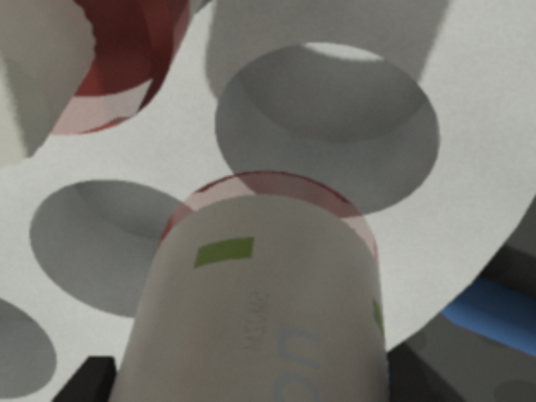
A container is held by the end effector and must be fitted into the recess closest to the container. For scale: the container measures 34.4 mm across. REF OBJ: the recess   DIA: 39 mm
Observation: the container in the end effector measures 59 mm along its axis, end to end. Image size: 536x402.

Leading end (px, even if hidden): (269, 252)
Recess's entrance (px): (325, 136)
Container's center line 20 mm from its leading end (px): (255, 373)
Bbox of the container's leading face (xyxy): [174, 173, 365, 326]
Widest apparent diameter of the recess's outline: 227 px
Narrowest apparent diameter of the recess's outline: 172 px
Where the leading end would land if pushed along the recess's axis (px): (283, 176)
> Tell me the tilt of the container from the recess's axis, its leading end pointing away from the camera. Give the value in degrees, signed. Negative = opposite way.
7
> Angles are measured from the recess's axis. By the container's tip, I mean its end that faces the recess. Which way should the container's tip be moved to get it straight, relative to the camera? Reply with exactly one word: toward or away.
toward
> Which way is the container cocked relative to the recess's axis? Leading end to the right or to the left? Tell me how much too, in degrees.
Left, 3°
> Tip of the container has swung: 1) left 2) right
1
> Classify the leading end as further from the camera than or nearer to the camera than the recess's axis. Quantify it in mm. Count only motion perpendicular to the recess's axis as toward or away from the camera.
Further, 11 mm
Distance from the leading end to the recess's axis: 13 mm
